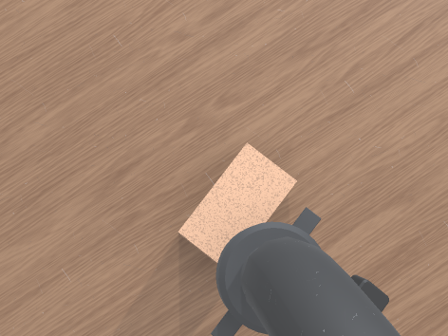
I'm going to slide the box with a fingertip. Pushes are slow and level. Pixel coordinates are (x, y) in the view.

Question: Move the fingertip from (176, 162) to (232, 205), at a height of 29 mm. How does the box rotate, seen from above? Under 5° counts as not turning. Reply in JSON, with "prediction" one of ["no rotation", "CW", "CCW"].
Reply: {"prediction": "no rotation"}
